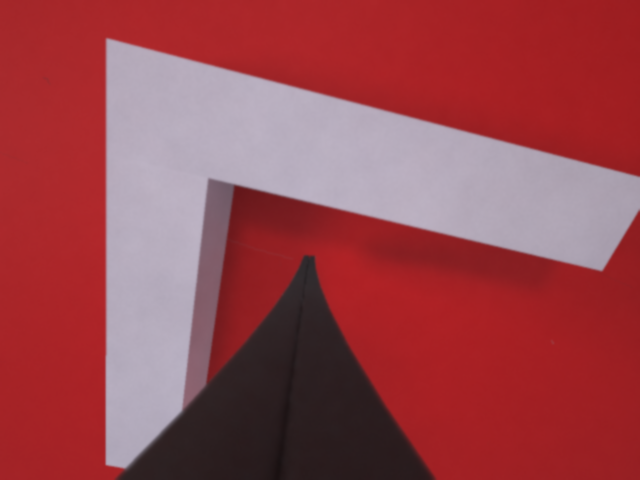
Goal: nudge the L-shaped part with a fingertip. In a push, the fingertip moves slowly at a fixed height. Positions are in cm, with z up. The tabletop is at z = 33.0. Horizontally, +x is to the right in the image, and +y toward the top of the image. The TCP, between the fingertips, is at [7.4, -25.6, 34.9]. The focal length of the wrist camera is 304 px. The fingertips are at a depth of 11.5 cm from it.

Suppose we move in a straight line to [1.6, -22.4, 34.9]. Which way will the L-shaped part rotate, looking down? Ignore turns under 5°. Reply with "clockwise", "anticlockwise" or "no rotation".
no rotation

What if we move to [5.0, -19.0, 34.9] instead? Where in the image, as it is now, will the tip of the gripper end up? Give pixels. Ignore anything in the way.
[230, 73]

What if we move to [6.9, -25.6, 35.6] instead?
[296, 276]

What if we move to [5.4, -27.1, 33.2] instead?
[266, 283]
